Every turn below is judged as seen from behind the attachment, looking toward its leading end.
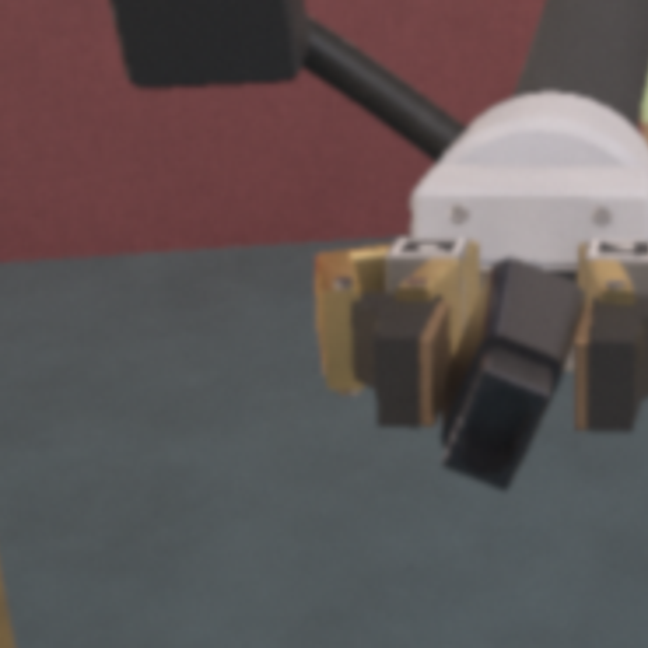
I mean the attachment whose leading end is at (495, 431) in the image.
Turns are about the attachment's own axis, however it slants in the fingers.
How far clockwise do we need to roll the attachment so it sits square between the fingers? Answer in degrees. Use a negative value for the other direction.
23.0
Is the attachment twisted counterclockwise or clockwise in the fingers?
Counterclockwise
